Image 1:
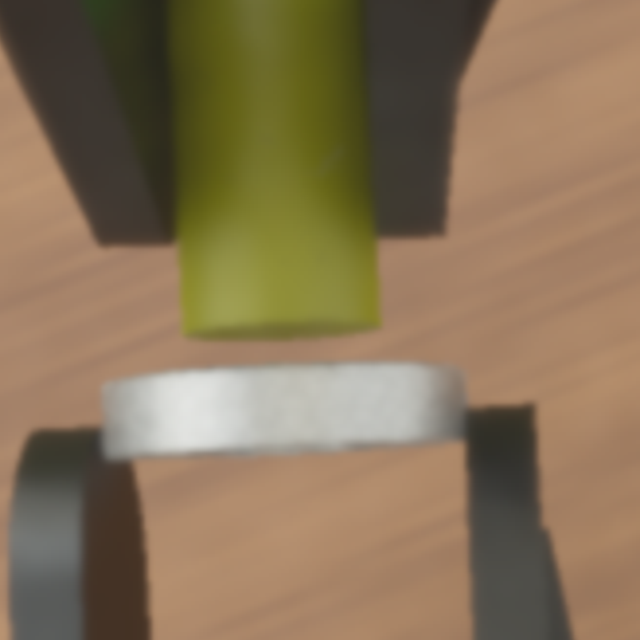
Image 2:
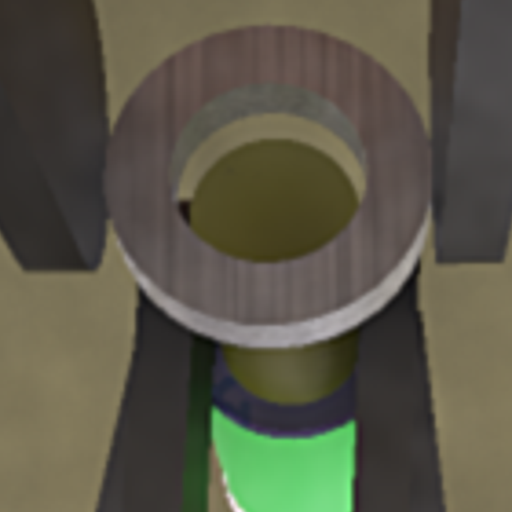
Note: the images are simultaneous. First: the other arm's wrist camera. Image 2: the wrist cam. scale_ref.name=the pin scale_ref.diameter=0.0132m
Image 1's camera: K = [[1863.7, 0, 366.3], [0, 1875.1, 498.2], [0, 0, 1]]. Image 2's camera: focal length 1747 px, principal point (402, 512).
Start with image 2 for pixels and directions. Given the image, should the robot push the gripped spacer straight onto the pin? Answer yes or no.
Yes. It's lined up and straight, so push it straight on.
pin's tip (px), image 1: (282, 331)
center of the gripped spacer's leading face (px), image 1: (284, 377)
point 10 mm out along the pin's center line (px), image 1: (289, 484)
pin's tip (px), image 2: (275, 216)
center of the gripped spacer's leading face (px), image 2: (272, 199)
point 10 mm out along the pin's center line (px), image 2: (266, 157)
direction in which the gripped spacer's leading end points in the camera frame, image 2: [-0.01, 0.26, 0.97]
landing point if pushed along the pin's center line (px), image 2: (275, 216)
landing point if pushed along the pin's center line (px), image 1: (282, 331)
